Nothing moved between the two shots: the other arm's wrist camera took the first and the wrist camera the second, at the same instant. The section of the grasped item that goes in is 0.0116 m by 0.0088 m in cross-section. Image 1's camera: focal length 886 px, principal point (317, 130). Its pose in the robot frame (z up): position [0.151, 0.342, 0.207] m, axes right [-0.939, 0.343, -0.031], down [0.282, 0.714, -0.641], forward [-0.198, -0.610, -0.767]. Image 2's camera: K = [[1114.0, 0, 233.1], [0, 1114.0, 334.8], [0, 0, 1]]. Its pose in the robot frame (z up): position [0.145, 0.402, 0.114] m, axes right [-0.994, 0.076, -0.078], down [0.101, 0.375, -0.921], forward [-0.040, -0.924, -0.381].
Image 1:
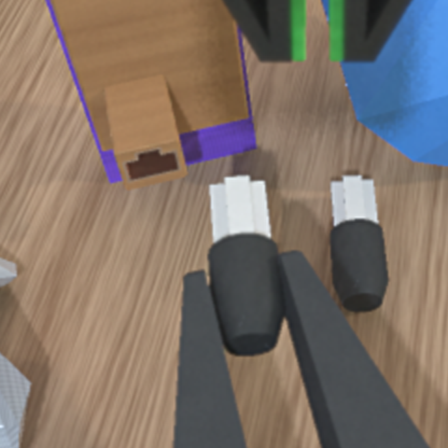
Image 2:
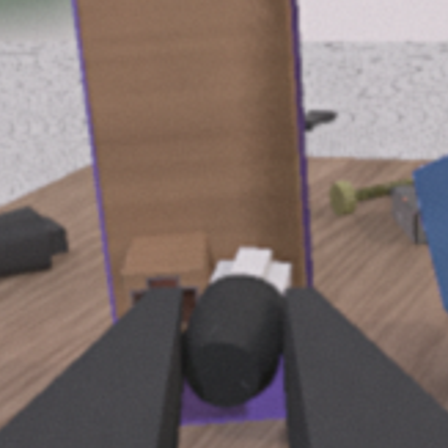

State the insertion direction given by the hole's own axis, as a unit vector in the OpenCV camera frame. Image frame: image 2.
[0.00, -0.38, 0.92]
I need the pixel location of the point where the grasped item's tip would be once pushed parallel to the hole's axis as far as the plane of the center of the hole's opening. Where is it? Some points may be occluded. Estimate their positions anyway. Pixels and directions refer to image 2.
(253, 239)
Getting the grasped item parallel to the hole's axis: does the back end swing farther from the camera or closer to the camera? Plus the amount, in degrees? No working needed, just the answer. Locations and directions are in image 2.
2 degrees closer
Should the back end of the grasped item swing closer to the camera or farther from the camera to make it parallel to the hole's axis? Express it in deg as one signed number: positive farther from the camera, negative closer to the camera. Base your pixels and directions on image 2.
-2
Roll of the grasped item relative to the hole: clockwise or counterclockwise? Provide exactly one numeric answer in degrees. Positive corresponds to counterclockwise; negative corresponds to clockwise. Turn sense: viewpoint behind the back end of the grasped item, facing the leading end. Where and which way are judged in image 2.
-4
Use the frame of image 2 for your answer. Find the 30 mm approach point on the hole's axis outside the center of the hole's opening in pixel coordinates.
(155, 373)
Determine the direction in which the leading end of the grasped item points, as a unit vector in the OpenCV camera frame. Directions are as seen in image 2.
[0.14, -0.40, 0.91]
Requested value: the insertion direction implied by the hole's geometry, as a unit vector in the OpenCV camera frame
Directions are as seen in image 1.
[-0.27, -0.73, 0.62]
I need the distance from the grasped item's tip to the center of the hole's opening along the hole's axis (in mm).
22.1
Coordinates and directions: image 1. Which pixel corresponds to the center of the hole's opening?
(152, 166)
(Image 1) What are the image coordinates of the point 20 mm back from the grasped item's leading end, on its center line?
(244, 271)
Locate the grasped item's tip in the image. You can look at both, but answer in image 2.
(255, 280)
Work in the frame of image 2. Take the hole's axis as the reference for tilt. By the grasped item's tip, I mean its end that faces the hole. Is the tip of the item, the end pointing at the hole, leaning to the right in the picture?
Yes
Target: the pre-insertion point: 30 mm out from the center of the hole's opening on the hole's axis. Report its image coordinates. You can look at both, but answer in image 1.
(173, 270)
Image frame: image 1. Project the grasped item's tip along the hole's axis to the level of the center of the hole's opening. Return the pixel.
(216, 117)
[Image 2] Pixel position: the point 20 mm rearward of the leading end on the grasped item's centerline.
(238, 328)
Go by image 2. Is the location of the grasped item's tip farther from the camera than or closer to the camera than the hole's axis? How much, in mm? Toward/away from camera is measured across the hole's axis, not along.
14.4 mm closer
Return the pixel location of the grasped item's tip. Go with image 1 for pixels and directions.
(237, 191)
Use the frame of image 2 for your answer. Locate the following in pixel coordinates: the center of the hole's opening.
(165, 307)
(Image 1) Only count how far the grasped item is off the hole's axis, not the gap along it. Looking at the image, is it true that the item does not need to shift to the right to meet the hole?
Yes
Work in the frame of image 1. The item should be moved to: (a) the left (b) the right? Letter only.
a
